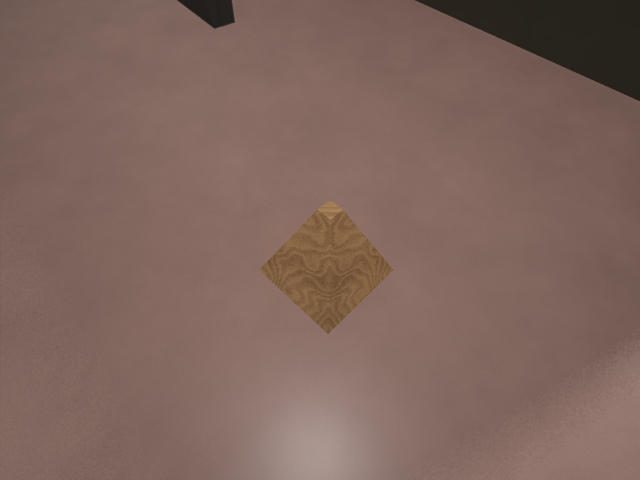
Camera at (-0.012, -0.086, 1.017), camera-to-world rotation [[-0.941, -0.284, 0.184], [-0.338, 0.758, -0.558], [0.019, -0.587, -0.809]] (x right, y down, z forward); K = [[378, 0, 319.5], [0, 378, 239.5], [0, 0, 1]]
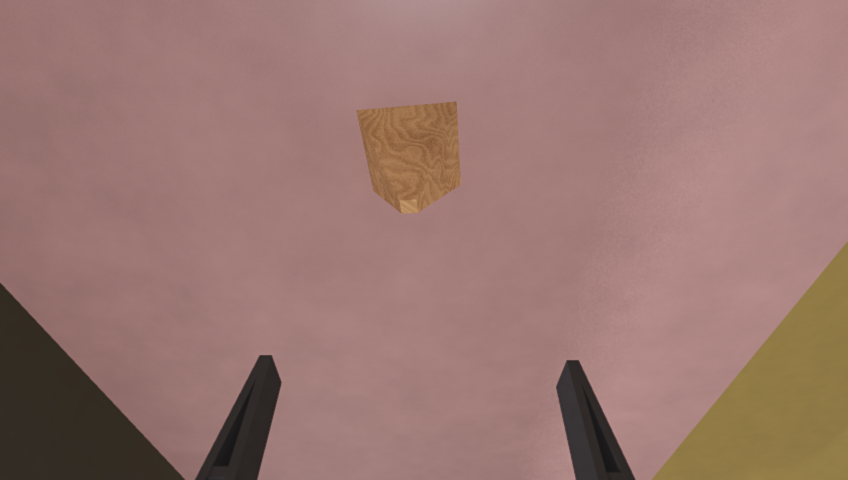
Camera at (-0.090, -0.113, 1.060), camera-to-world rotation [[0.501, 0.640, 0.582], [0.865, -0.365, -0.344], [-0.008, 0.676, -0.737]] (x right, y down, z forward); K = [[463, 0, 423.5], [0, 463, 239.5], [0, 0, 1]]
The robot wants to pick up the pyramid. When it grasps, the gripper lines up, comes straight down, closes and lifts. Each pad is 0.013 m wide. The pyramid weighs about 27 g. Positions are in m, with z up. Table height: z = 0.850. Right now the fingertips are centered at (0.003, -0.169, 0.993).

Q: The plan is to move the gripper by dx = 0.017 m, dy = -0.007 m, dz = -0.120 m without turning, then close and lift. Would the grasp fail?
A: No
